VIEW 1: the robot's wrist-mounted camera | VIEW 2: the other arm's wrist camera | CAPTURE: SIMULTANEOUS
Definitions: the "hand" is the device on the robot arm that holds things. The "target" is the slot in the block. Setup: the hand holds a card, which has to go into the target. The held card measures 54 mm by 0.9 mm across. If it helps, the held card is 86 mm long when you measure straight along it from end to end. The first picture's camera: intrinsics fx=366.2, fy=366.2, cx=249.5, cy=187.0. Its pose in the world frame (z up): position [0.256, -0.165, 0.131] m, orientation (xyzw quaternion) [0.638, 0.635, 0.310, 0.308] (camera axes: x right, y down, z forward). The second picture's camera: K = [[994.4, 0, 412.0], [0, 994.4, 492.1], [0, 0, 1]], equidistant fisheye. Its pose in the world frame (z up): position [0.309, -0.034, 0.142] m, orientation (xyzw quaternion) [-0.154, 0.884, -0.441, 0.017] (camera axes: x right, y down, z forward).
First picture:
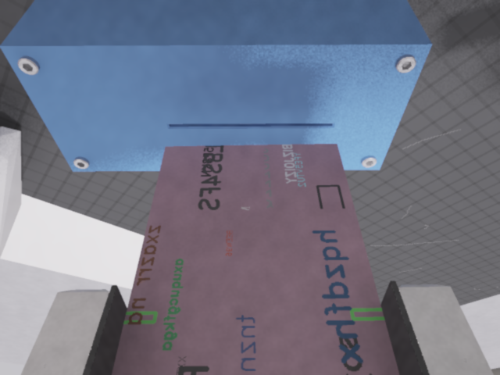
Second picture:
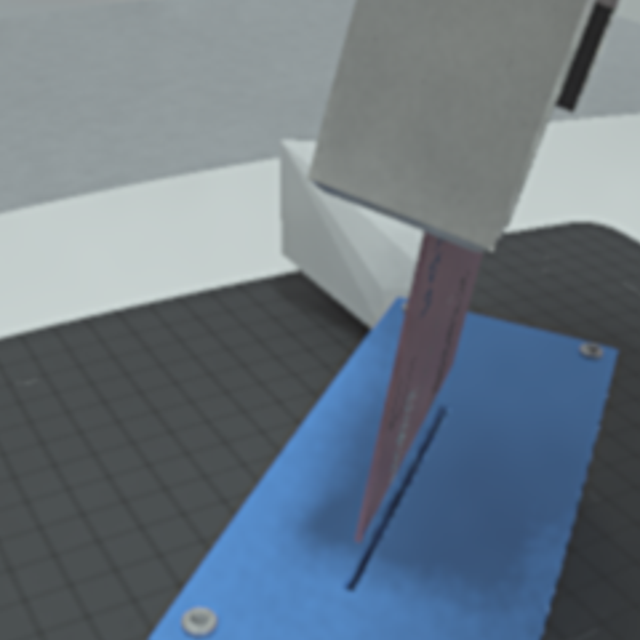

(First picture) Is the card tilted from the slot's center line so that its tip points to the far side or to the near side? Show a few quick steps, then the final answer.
If it were straight, the card would be seen about 45° from end-on
It's seen about 40° from end-on
Its back end leans 45 - 40 = 5° to the near side, so its tip points to the far side
=> Far side

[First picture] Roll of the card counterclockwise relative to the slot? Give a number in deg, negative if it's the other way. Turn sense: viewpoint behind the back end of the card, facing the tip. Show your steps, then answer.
Across its tip, its midline runs from (170, 147) to (332, 144)
Matched to the slot, that would run from (169, 146) to (332, 145)
So it's rolled about 1° counterclockwise
=> 1

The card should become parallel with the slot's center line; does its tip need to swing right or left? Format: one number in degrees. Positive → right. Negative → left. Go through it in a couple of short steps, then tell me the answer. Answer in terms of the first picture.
Tip at (251, 145)
50 mm back along its center line: (253, 291)
If it were straight, that would be at (252, 300)
The difference has a component of 1.0 px right
At about 4.42 px/mm, that's 1.0 / 4.42 = 0.2 mm
Its back end leans asin(0.2 / 50) = 0° that way
=> 0

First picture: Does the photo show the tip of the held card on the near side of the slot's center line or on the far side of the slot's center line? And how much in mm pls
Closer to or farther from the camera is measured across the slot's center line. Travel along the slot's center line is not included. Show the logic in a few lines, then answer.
The first picture: tip at (251, 145), slot at (251, 126)
The second picture: tip at (409, 442), slot at (403, 486)
Let g be the gap along the axis, d the offset away from the first picture's camera, and s the offset to the right in the first picture
s ≈ 0.0 mm
In the first picture it looks 6.1 mm out along the axis: 0.67 g + 0.74 d = 6.1
In the second picture it looks 0.1 mm across the axis (right is positive): -0.98 d - 0.22 s = 0.1
Solving: g = 9.2 mm, d = -0.1 mm
=> Near side, 0.1 mm
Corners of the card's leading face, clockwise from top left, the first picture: (169, 145), (332, 143), (332, 145), (170, 148)
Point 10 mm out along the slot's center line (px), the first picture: (251, 147)
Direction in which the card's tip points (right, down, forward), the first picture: [-0.01, -0.72, 0.69]
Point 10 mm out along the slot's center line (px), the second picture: (409, 438)
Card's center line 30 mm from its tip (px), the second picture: (449, 282)
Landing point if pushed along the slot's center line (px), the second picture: (404, 486)
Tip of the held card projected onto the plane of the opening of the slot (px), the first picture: (251, 125)

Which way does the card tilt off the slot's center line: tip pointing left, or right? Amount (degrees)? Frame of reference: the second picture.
Left, 5°
